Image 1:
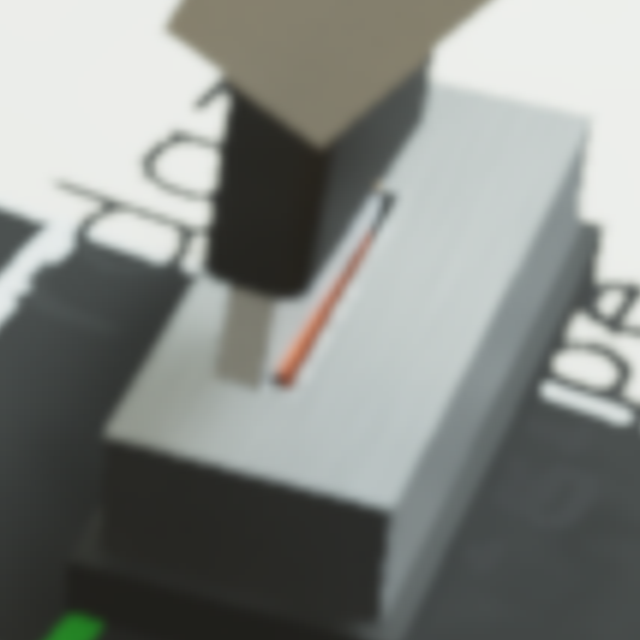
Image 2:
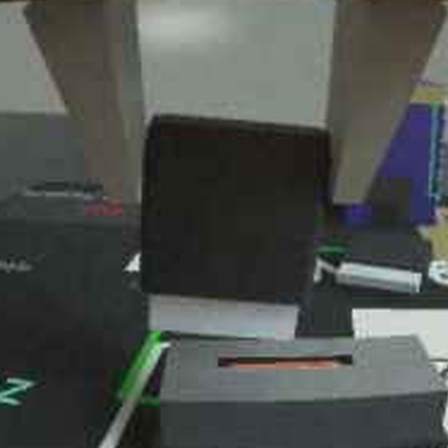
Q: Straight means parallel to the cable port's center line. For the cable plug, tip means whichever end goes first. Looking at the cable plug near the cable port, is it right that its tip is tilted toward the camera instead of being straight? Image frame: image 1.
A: Yes
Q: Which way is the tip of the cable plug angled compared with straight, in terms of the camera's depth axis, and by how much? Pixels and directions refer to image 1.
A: Toward the camera, 4°
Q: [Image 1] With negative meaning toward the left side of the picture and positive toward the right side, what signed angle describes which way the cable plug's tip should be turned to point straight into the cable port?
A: +4°
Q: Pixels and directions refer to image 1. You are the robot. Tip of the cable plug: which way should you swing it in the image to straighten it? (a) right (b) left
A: a
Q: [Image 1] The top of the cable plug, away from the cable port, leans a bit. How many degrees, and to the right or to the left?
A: 4° to the right
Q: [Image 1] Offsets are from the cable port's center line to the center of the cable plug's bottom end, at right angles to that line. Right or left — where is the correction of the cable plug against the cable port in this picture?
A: Right
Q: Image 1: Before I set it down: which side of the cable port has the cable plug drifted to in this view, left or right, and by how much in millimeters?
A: Left, 2.3 millimeters
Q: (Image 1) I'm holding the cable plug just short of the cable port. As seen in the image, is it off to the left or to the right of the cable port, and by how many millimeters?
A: To the left, 2.3 mm
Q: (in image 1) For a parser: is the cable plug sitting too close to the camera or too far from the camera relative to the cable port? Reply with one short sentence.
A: It is too close to the camera.
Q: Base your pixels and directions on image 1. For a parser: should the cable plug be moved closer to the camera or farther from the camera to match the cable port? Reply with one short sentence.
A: It should be moved farther from the camera.
